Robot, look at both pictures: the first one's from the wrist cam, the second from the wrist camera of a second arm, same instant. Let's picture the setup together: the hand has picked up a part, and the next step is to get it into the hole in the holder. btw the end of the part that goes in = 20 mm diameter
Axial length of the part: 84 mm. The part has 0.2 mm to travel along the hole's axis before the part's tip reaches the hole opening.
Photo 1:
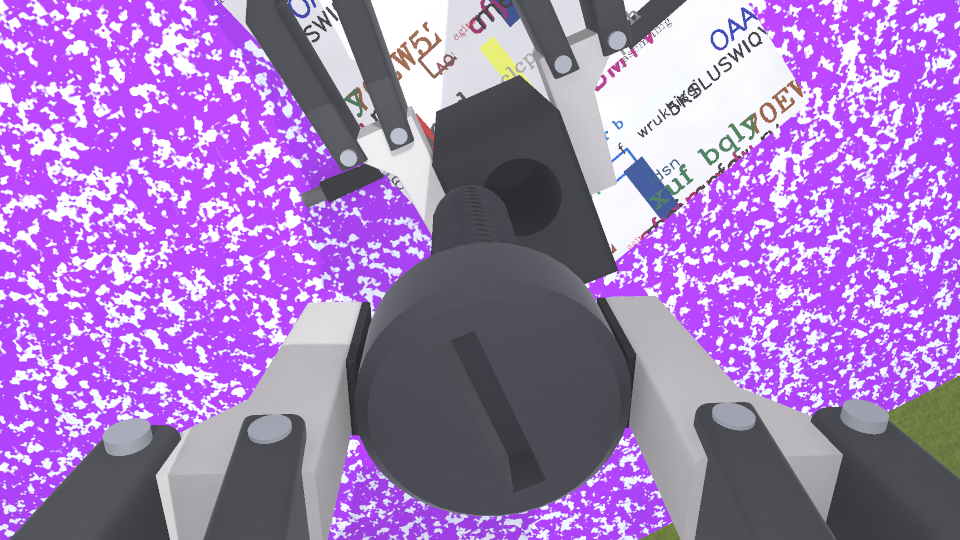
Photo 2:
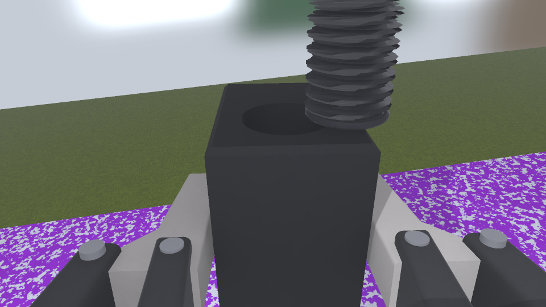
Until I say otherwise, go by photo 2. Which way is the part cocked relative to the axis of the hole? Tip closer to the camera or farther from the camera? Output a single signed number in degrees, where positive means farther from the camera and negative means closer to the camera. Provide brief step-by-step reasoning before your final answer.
If it were straight, the part would be seen about 70° from end-on
It's seen about 70° from end-on
Its rear end leans 70 - 70 = 0°
=> 0
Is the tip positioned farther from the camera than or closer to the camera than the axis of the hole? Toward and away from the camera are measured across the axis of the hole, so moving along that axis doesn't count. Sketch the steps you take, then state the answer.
Photo 2: tip at (346, 114), hole at (285, 117)
Photo 1: tip at (470, 221), hole at (521, 198)
Let g be the gap along the axis, d the offset away from photo 2's camera, and s the offset to the right in photo 2
s ≈ 14.0 mm
In photo 2 it looks 0.6 mm out along the axis: 0.93 g + 0.36 d - 0.03 s = 0.6
In photo 1 it looks 0.5 mm out along the axis: 0.3 g + 0.94 d - 0.15 s = 0.5
Solving: g = 0.0 mm, d = 2.8 mm
=> Farther
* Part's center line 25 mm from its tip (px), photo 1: (475, 256)
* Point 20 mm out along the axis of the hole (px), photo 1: (531, 222)
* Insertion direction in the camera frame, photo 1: [-0.05, -0.37, 0.93]
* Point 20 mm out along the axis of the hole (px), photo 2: (286, 27)
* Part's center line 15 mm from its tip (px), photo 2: (351, 49)
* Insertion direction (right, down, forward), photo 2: [0.01, 0.90, 0.44]
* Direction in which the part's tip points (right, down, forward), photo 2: [0.01, 0.90, 0.44]
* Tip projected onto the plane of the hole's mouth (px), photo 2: (346, 115)
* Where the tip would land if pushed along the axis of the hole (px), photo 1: (470, 221)
